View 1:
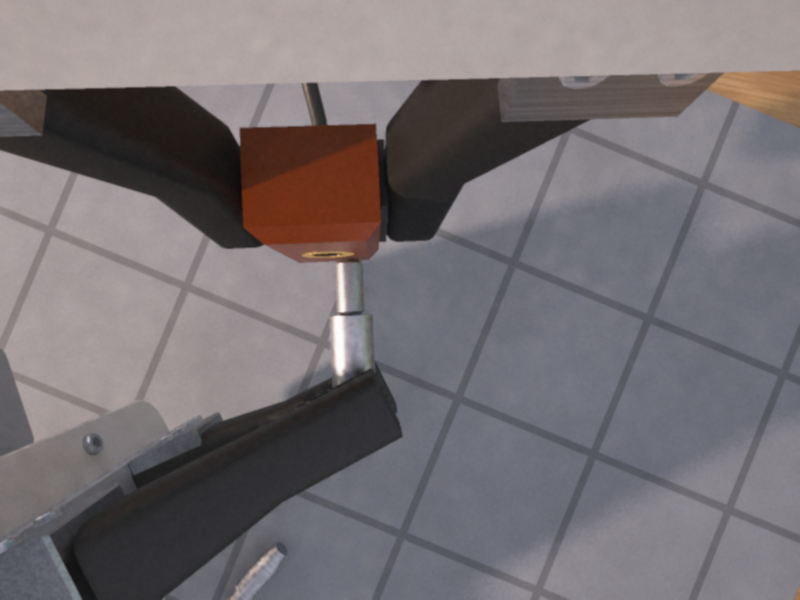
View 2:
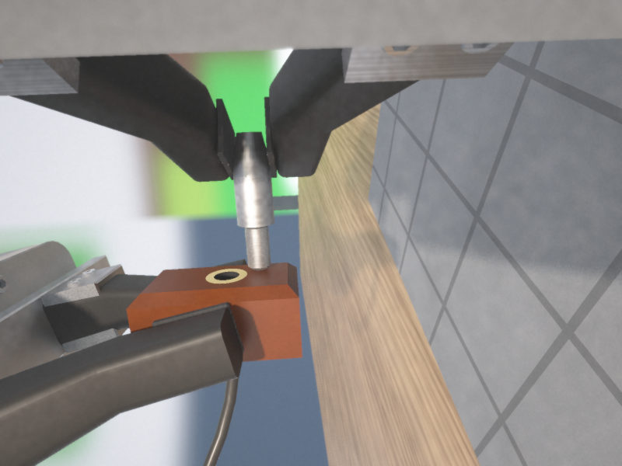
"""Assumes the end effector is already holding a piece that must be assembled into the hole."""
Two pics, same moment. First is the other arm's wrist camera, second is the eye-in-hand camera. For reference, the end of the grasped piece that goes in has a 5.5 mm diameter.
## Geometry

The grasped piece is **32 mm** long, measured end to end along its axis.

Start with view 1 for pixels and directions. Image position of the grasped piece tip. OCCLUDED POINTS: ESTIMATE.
(348, 259)
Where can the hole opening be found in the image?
(328, 254)
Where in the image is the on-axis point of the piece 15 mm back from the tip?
(351, 335)
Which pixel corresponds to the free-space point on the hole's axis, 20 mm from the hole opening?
(333, 364)
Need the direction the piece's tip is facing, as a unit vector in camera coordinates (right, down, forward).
[-0.05, -1.00, 0.01]
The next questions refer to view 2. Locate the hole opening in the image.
(226, 275)
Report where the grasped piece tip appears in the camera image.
(259, 267)
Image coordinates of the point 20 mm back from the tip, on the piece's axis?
(253, 184)
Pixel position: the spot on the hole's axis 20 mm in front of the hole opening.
(217, 189)
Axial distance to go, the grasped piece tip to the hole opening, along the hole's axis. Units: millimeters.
0.4 mm
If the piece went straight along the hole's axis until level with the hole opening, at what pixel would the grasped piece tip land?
(259, 269)
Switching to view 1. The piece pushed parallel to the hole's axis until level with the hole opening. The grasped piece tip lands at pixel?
(348, 257)
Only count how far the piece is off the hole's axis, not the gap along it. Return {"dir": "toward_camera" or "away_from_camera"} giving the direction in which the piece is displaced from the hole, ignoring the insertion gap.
{"dir": "away_from_camera"}
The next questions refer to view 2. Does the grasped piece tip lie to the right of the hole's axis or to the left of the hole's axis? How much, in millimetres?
right, 7.8 mm
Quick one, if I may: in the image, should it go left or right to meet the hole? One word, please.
left
